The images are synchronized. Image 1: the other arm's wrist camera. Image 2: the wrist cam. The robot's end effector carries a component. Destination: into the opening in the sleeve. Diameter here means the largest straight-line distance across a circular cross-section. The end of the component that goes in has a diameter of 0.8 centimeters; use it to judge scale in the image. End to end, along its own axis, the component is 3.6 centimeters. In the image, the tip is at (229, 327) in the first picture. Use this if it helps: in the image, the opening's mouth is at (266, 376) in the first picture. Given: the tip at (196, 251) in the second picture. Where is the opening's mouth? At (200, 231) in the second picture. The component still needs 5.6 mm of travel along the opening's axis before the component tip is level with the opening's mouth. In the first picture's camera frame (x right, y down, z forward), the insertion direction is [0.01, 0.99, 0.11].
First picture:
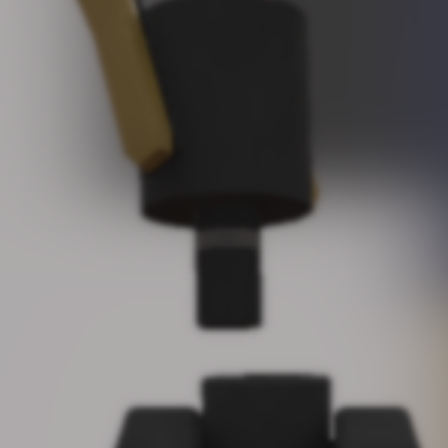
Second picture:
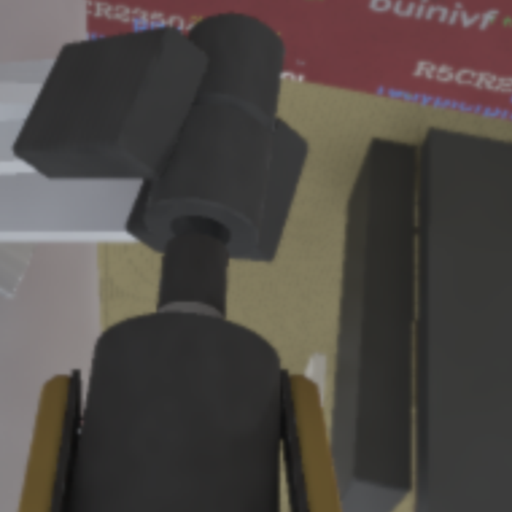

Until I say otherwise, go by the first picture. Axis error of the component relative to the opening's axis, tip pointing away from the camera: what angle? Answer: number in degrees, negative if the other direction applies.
-8

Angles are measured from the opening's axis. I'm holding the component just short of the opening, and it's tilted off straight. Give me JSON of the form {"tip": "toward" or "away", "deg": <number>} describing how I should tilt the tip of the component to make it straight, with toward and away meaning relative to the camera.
{"tip": "away", "deg": 8}

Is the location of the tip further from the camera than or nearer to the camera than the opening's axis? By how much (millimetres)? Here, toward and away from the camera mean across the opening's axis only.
4.2 mm further

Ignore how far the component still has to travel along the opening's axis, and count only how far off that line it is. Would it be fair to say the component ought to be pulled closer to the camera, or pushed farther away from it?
pulled

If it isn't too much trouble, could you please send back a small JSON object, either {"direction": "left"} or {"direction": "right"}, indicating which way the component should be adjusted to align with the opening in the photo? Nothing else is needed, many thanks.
{"direction": "right"}

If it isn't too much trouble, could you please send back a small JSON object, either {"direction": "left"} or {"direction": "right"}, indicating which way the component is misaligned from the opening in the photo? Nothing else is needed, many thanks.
{"direction": "left"}

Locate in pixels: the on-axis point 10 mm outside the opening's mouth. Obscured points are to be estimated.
(265, 289)

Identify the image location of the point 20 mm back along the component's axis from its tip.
(225, 159)

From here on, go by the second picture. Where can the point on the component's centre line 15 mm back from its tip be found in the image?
(185, 373)

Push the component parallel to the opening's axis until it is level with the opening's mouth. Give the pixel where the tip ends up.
(204, 209)

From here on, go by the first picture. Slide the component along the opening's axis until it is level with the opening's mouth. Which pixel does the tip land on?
(230, 374)

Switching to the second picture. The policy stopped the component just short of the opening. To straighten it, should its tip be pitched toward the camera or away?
Its tip should be pitched toward the camera.

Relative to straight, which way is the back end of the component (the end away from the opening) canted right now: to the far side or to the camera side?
Camera side

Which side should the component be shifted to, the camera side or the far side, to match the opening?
The far side, 5.9 mm.
